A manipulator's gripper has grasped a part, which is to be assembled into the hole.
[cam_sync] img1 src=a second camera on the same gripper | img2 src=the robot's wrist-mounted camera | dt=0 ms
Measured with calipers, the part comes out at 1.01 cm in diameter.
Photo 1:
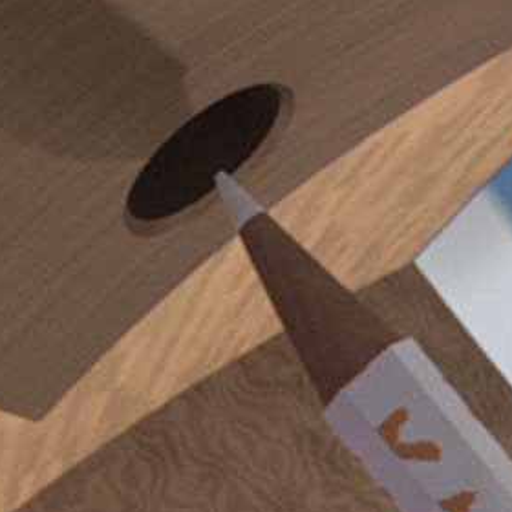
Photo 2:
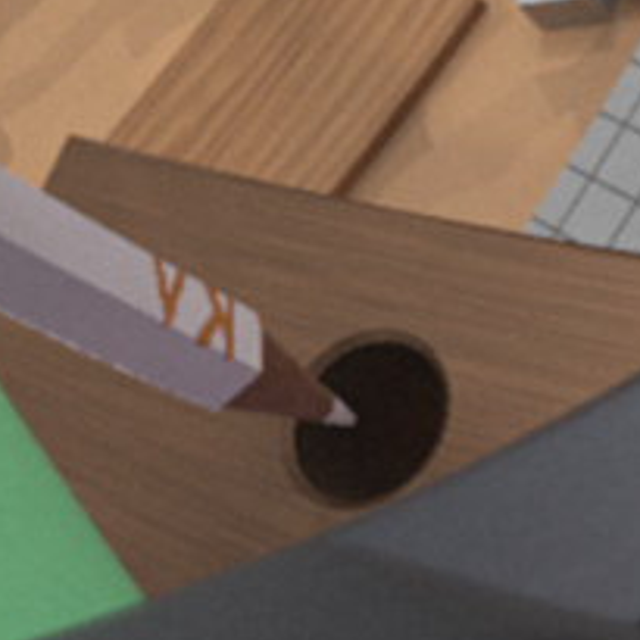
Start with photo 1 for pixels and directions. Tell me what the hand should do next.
It's lined up and straight, so guide it straight in.
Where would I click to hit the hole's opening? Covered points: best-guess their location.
[210, 161]
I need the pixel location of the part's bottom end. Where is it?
[219, 175]
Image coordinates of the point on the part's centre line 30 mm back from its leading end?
[417, 439]
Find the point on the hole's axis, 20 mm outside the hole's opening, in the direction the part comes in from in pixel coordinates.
[332, 331]
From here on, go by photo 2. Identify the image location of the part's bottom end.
[350, 419]
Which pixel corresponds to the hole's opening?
[362, 418]
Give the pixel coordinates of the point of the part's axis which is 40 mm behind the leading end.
[93, 292]
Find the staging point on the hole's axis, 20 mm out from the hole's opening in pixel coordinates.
[251, 364]
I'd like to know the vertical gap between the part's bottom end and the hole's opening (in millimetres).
2.0 mm
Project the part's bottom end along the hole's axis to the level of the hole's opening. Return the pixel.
[360, 424]
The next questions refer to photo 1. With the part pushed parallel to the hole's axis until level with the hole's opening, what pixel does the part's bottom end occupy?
[208, 159]
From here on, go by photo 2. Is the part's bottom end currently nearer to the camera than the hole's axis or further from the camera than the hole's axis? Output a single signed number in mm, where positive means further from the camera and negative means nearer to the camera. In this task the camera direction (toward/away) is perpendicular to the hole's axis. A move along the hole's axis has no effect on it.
-0.2
